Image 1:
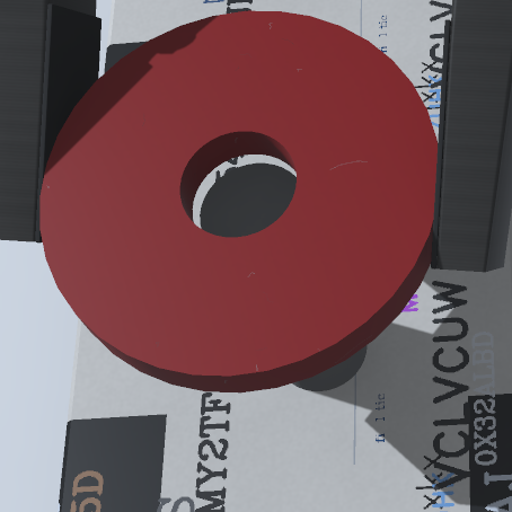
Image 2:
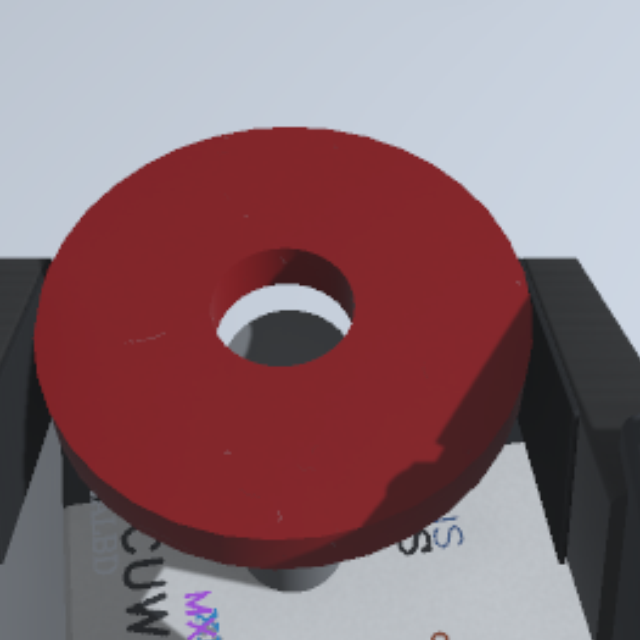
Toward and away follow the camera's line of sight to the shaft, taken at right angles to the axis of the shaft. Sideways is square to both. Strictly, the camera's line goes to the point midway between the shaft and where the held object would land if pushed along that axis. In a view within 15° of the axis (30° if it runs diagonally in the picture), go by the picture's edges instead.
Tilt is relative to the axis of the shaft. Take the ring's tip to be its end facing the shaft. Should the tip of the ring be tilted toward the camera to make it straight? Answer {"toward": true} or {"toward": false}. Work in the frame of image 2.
{"toward": false}
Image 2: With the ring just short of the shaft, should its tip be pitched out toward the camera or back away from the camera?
Back away from the camera
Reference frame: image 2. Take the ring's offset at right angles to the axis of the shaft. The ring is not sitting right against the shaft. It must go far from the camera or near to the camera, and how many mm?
Near to the camera, by 1.0 mm.
